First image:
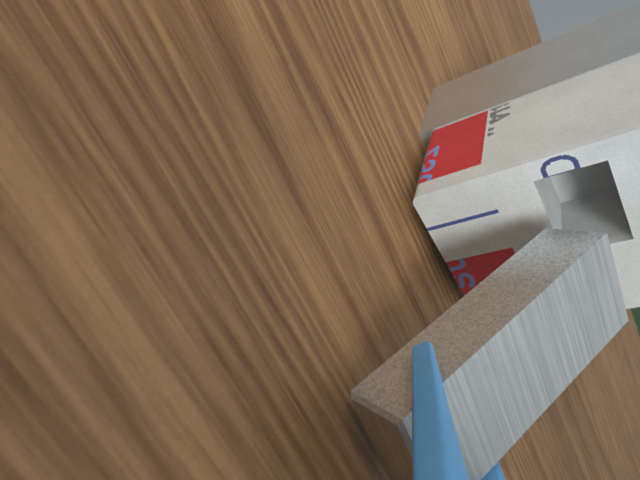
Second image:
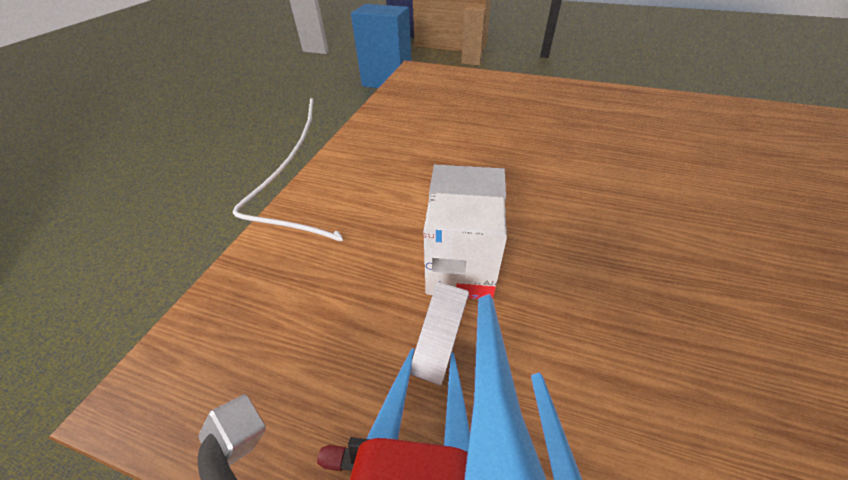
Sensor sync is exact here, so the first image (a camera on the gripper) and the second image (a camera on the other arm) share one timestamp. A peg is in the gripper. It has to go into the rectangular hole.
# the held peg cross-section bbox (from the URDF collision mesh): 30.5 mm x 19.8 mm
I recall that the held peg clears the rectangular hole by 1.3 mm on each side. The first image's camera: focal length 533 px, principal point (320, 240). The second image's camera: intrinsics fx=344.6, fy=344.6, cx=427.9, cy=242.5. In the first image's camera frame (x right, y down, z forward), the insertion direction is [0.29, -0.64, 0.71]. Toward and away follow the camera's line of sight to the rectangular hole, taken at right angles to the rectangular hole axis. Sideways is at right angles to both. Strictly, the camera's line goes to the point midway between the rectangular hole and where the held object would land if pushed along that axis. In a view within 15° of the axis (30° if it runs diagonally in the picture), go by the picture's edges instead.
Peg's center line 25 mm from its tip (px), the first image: (541, 316)
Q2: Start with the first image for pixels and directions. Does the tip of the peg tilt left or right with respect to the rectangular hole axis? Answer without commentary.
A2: Right
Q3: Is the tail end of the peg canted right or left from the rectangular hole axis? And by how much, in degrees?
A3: 32.5° left
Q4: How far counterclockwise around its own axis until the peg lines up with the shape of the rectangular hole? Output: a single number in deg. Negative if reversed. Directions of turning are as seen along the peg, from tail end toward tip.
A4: 0.0
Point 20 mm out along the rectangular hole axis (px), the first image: (588, 249)
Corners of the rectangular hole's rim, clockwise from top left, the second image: (432, 257), (466, 260), (465, 274), (432, 271)
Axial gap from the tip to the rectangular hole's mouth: 23.2 mm
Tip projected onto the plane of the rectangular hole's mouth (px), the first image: (583, 225)
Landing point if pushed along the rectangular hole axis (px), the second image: (454, 267)
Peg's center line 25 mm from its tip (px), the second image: (445, 312)
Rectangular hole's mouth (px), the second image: (448, 266)
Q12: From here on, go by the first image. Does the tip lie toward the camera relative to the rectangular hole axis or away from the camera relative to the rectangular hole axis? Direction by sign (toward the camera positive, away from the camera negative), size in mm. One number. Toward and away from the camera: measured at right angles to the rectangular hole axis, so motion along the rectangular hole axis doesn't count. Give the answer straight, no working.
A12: -6.2
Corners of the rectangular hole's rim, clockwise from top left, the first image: (533, 181), (608, 160), (633, 239), (563, 253)
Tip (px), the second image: (453, 287)
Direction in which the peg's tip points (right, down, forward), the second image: [0.30, -0.94, 0.16]
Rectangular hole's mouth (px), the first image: (584, 210)
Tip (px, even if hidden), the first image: (588, 271)
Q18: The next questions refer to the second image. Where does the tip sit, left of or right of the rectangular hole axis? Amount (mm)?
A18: 6.0 mm right
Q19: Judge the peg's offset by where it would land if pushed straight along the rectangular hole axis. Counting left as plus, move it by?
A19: 6.0 mm
